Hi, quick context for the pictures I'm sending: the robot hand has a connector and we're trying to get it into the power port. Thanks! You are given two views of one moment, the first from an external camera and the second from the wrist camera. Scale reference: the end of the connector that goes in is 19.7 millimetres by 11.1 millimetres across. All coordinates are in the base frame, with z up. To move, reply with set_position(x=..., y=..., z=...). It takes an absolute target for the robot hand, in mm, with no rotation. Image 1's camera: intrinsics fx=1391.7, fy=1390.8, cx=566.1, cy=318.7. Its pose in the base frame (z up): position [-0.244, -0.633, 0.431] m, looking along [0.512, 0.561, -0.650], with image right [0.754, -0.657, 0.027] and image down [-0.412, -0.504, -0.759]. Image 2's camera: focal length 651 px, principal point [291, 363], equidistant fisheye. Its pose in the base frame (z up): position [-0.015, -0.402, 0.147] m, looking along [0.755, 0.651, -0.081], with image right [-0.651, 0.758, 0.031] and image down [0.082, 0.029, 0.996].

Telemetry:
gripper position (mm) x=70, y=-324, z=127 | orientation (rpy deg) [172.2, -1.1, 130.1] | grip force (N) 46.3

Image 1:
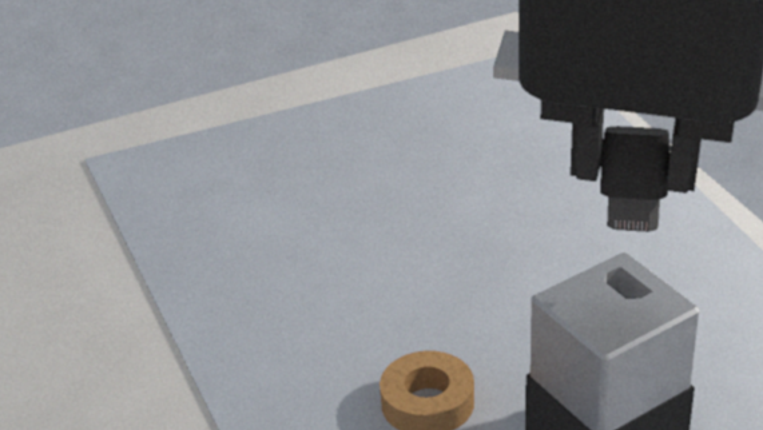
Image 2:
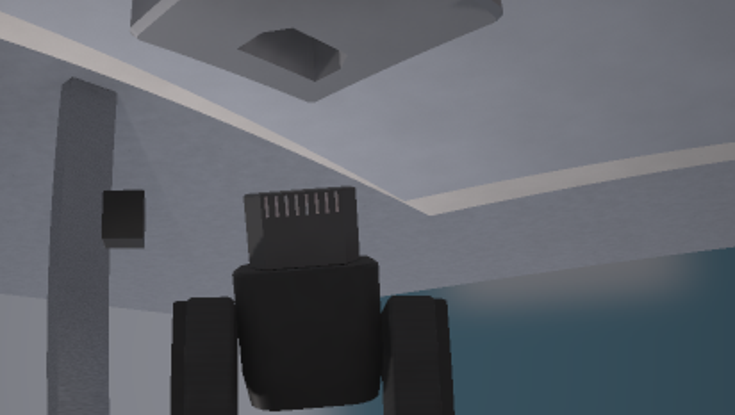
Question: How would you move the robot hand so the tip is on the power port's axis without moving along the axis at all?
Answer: set_position(x=69, y=-324, z=127)
